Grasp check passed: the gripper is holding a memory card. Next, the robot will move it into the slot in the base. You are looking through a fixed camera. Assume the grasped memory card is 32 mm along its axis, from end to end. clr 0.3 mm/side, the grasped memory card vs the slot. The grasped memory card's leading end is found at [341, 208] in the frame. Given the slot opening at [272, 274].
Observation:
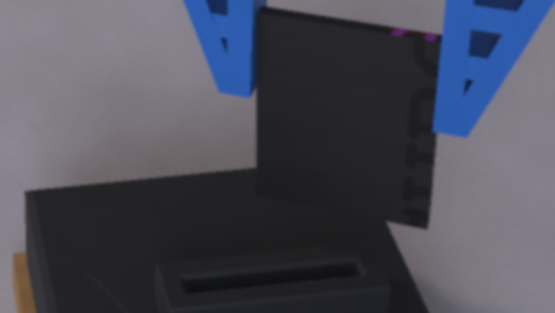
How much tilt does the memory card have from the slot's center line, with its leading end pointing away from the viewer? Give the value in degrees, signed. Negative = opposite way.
1
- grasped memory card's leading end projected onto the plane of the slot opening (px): [336, 244]

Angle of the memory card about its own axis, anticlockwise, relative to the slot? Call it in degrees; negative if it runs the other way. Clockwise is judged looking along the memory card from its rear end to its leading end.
-29

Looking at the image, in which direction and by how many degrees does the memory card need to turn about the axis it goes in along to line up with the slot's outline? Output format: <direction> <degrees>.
counterclockwise 29

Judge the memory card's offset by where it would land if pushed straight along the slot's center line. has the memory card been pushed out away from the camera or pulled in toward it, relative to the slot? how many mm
pushed out away from the camera, 7.8 mm

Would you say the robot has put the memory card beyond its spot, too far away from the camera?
Yes
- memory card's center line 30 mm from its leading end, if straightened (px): [361, 35]
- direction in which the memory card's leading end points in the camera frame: [0.09, 0.83, 0.55]
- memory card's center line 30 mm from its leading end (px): [349, 36]

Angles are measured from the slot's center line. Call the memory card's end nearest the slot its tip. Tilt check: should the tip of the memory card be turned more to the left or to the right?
left

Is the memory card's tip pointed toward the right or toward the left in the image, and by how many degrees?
Toward the right, 3°

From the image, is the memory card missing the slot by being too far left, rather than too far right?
No
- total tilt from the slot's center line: 3°
